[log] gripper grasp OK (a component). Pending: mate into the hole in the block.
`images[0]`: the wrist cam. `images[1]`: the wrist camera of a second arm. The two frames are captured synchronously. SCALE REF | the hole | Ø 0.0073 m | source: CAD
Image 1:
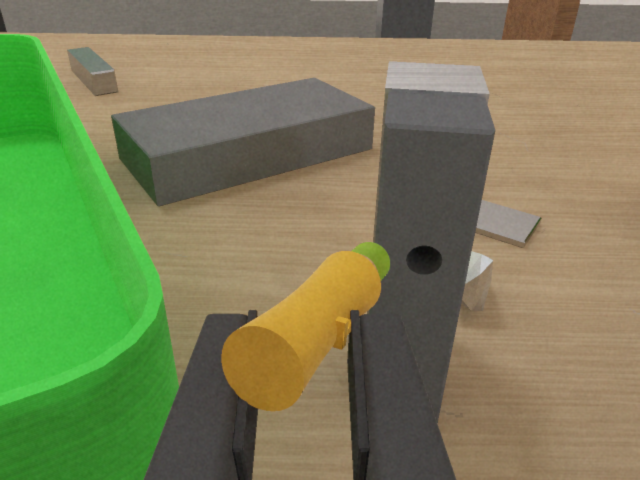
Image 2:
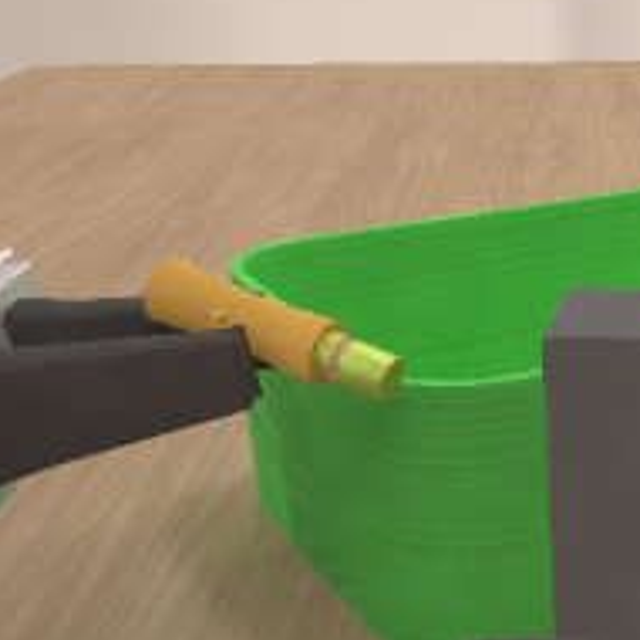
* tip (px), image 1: (370, 261)
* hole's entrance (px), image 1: (424, 260)
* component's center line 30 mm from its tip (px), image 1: (287, 343)
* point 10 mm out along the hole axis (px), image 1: (424, 290)
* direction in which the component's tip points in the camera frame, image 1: [0.39, -0.26, 0.88]
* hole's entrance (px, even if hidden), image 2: (560, 522)
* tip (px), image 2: (392, 380)
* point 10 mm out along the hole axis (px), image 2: (485, 520)
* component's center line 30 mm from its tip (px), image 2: (203, 304)
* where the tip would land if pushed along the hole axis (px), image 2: (568, 384)
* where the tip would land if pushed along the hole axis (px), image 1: (379, 189)
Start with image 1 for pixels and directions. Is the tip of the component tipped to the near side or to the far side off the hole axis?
far side
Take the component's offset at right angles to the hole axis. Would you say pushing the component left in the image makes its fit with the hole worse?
Yes
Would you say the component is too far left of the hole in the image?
Yes
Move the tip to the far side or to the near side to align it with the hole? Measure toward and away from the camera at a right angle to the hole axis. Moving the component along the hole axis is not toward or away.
far side
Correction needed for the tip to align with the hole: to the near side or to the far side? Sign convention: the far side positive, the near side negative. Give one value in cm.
1.61
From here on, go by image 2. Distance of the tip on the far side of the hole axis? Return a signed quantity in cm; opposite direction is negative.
0.34
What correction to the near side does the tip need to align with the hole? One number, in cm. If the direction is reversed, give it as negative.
0.34
